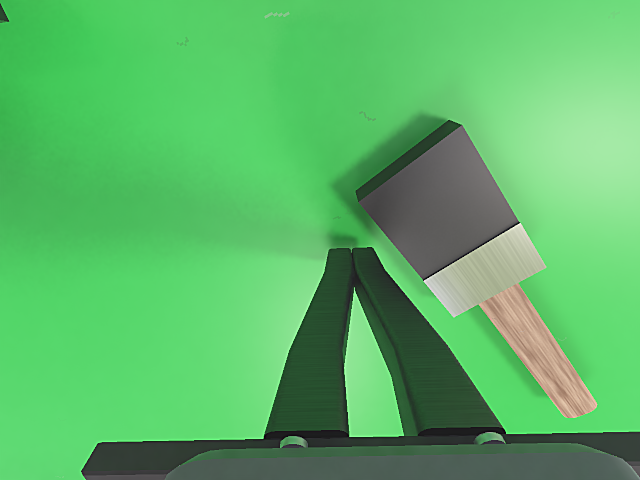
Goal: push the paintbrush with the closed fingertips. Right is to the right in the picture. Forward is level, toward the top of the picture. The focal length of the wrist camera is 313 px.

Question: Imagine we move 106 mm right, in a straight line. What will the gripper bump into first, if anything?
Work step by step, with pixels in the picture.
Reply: Path of the gripper's tip: (351, 259) to (603, 260)
Height above the table: 7 mm to 7 mm
After 10 mm, a finger hits the paintbrush at (403, 255).
Answer: The paintbrush
